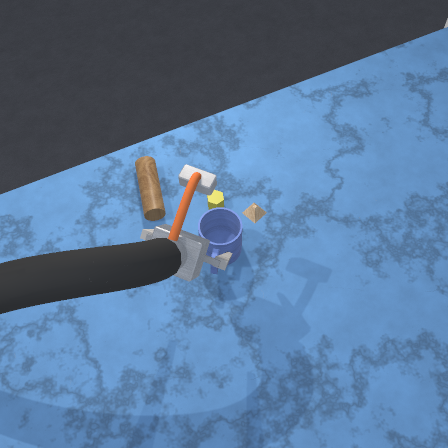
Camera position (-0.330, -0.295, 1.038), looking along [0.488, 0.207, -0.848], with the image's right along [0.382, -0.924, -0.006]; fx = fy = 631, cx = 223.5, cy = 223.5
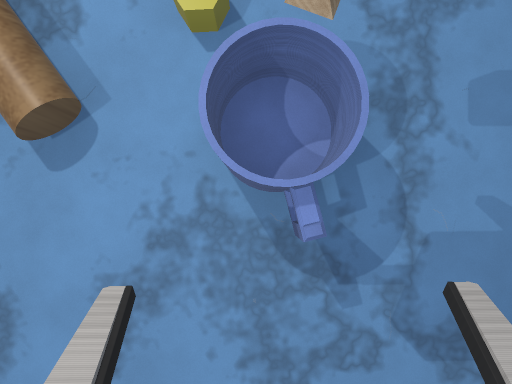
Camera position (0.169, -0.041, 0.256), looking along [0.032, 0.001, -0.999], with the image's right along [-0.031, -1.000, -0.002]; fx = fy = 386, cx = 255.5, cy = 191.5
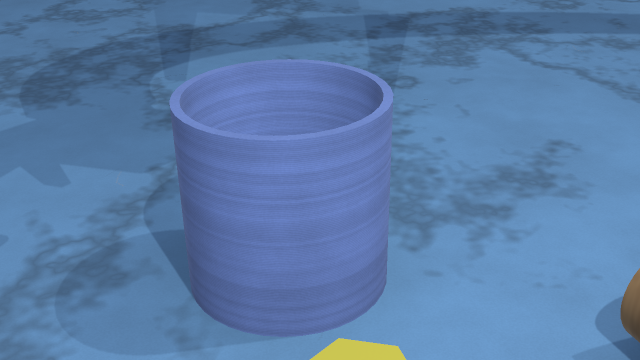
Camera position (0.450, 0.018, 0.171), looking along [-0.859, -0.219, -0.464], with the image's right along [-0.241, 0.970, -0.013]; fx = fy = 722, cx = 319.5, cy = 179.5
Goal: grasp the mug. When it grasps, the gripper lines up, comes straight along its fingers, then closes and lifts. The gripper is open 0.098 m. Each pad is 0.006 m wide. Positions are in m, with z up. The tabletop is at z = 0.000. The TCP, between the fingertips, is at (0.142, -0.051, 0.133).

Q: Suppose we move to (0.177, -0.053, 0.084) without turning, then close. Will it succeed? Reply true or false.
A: false
